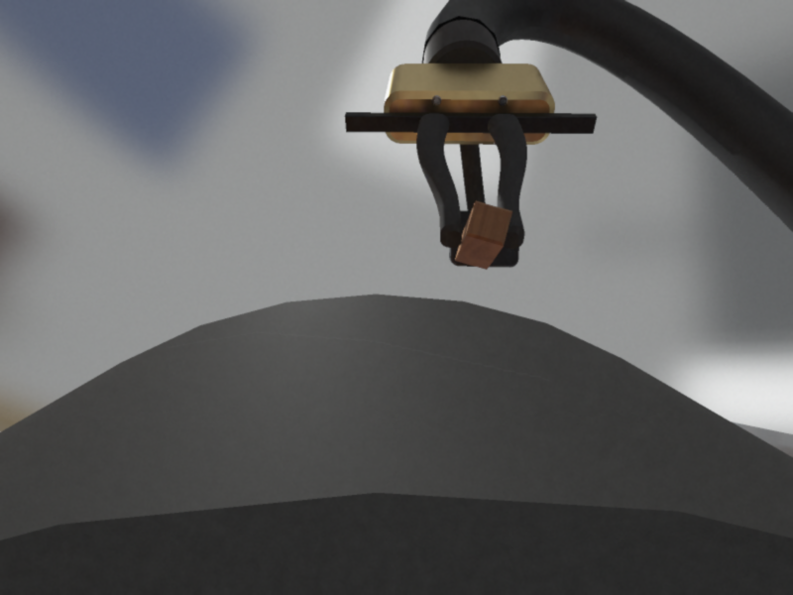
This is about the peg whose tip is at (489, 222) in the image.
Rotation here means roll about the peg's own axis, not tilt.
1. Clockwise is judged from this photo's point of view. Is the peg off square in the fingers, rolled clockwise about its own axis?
yes
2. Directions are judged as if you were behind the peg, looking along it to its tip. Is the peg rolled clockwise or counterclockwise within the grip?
counterclockwise
